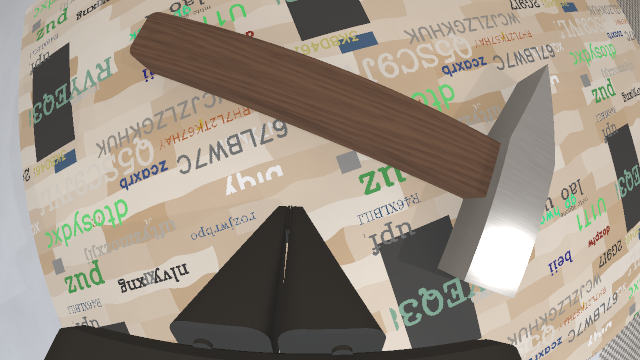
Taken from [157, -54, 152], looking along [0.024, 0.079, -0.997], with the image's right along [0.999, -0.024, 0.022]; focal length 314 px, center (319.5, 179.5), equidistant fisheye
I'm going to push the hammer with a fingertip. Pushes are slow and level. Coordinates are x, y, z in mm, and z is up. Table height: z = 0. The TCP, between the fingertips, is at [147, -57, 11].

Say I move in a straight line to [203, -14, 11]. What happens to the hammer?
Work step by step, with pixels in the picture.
The push goes from [290, 211] to [407, 118].
In the picture, it goes mostly right.
The center of mass is at [490, 182]. Projected to the push's height, it's at [486, 183].
The push's line passes above the center of mass.
Pushing right, above the center of mass, turns it clockwise.
Answer: It slides, and turns clockwise by about 20° (seen from above).
